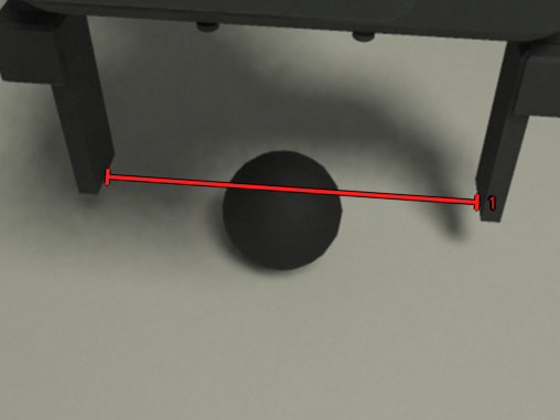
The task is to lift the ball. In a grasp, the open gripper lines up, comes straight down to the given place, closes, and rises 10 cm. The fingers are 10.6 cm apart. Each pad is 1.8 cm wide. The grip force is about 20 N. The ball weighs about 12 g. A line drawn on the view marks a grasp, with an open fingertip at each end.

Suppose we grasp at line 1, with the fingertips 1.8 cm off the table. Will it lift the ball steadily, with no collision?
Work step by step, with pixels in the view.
Open fingertips: (107, 176) and (477, 202)
Way in: clear.
The fingers overlap it by 1.5 cm from their tips.
Width at the pads: 3.2 cm
Once gripped, the pads press on it about 10° from head-on.
Weight: about 12 g
Center of mass: (282, 210), 0.7 cm horizontally from the middle of where it's gripped
The pads can hold that.
Answer: Yes
